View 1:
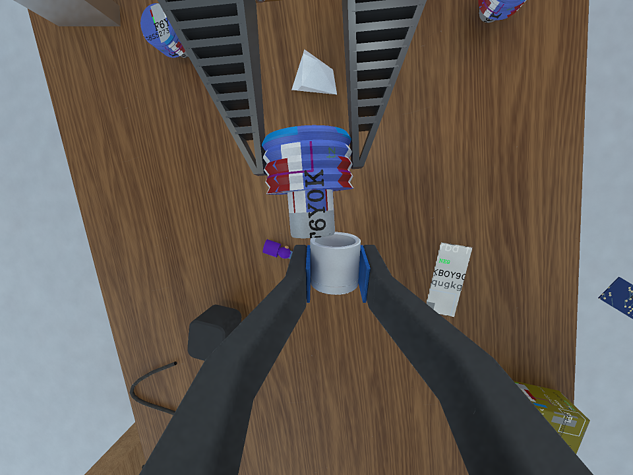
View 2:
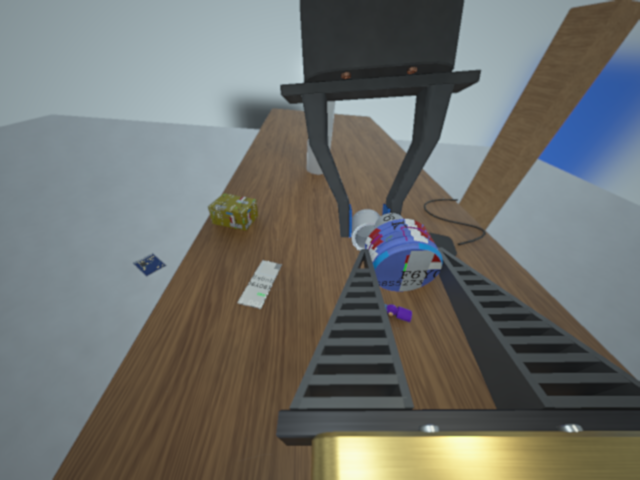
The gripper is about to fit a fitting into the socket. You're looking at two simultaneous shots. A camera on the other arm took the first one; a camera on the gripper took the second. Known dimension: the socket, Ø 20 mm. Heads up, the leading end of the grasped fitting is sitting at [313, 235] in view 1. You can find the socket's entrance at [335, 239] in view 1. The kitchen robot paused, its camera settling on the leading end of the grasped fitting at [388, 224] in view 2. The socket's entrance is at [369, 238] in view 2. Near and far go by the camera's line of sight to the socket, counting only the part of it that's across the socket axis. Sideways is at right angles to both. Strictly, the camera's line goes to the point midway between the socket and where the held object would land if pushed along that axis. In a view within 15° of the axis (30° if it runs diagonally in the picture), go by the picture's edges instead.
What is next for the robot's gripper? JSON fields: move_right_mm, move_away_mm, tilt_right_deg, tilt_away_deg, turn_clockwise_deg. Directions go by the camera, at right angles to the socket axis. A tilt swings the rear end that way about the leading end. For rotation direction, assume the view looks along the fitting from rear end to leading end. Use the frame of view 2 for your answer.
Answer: {"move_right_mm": -14.9, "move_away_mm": 10.0, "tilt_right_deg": 0, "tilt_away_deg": -11, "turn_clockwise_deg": 0}
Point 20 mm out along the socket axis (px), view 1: [336, 198]
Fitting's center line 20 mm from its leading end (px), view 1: [309, 187]
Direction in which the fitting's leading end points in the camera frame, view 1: [0.07, 0.99, 0.14]
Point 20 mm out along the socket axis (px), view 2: [372, 254]
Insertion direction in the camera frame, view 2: [0.08, -0.52, 0.85]
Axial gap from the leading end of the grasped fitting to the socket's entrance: 7 mm
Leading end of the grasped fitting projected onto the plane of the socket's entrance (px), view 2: [386, 220]
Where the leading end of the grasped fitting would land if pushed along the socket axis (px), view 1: [313, 249]

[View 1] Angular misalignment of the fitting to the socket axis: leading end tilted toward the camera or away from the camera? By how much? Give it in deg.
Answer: Toward, 10.5°

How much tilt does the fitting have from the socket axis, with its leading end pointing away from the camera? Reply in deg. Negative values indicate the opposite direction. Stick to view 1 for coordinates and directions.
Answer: -10.5
